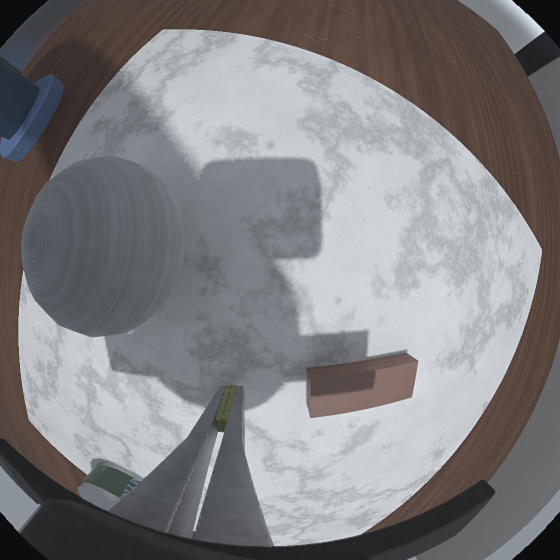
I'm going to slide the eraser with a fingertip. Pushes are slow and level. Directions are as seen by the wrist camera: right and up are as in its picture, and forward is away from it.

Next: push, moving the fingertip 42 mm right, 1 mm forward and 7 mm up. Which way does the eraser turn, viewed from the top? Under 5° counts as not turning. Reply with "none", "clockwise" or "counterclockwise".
clockwise

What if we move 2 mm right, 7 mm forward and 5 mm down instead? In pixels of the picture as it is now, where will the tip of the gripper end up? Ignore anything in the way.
(239, 393)

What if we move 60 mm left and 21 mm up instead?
(123, 340)

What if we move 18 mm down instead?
(235, 421)
